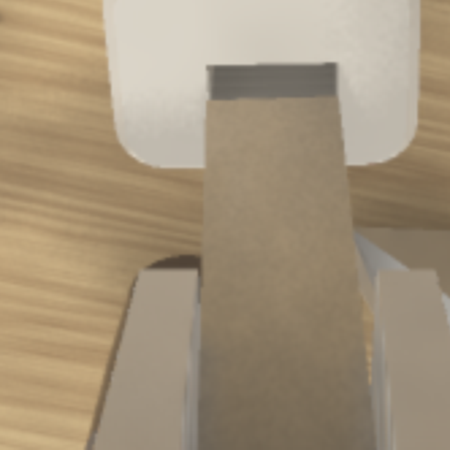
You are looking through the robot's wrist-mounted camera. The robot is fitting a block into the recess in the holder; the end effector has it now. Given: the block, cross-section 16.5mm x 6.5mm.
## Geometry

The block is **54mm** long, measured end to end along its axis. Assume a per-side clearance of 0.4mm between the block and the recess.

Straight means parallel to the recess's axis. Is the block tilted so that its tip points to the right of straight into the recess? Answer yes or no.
no
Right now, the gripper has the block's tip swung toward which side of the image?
Left
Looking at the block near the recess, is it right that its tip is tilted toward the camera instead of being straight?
Yes
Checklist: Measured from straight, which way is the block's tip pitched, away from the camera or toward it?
The tip is pitched 16° toward the camera.
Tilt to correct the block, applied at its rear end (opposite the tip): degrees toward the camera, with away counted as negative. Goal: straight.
16°
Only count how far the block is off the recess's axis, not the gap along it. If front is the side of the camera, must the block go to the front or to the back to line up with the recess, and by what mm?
To the back, 1.7 mm.
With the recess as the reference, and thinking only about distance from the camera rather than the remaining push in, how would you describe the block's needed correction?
Further from the camera
